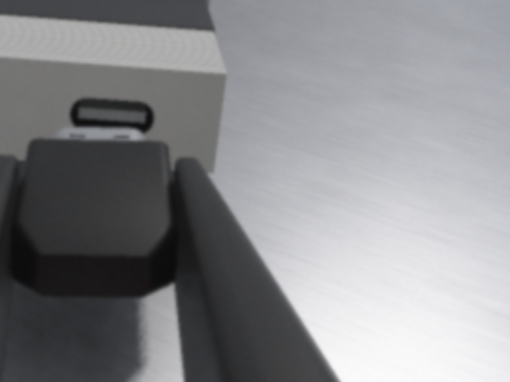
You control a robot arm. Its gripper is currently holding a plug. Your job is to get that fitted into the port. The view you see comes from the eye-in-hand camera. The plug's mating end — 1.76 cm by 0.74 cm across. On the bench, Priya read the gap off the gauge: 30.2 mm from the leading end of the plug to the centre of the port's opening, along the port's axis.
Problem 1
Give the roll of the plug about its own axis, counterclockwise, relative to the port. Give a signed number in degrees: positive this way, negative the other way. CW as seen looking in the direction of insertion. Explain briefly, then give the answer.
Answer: Across its tip, its midline runs from (50, 145) to (147, 147)
Matched to the port, that would run from (50, 142) to (147, 150)
So it's rolled about 3° counterclockwise
Answer: 3
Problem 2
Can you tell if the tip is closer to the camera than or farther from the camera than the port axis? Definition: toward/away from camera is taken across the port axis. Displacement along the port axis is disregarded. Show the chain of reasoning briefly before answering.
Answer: Tip at (99, 146), port at (112, 116)
Gap along the axis ≈ 30.2 mm
Pushed straight in, it lands at (100, 87)
Its miss has a component of 29.3 px closer to the camera
Scale that way ≈ 4.4 px/mm
Offset = 29.3 / 4.4 = 6.7 mm
Answer: Closer
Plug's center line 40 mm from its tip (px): (93, 260)
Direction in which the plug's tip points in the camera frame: [-0.01, -0.38, 0.92]
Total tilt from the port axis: 1 deg
